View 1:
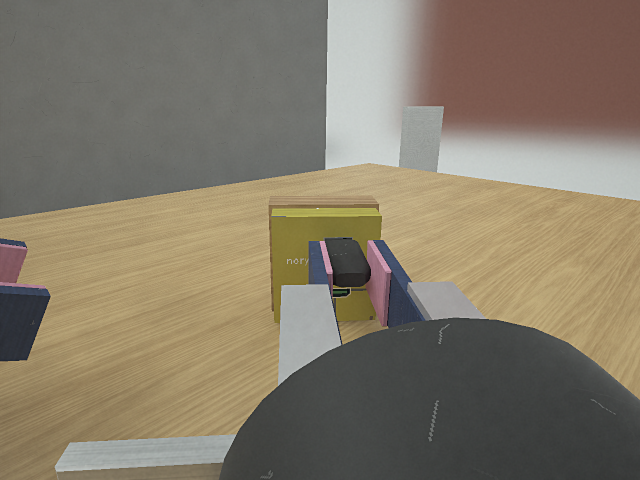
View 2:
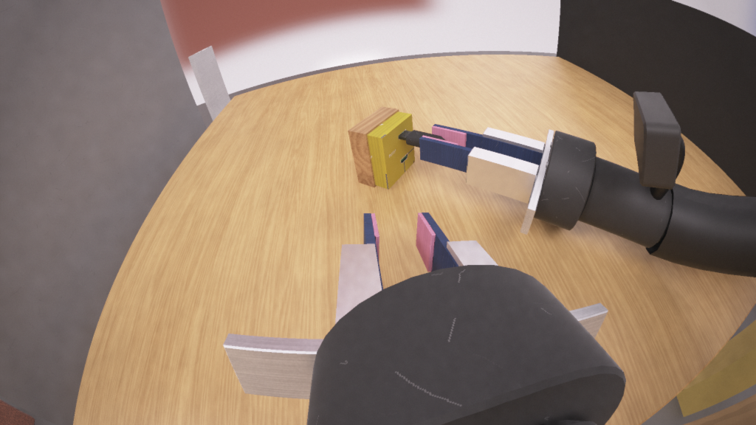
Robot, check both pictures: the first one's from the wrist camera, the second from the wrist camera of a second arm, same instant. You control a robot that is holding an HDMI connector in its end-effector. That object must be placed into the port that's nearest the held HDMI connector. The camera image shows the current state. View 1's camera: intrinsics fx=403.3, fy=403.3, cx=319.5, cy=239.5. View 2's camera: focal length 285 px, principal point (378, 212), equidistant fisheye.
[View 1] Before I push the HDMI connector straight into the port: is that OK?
Yes. It's lined up and straight, so slide it straight in.
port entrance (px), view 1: (338, 242)
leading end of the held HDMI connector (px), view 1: (338, 242)
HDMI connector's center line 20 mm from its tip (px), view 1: (343, 257)
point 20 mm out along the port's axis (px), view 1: (343, 256)
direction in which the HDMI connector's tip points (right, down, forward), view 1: [-0.07, -0.34, 0.94]
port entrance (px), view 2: (402, 135)
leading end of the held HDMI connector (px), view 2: (402, 135)
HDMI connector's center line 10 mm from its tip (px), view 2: (411, 137)
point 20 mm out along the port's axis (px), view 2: (420, 139)
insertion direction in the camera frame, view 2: [-0.82, -0.32, 0.48]
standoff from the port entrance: 0 mm
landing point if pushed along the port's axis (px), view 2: (402, 135)
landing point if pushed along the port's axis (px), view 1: (338, 242)
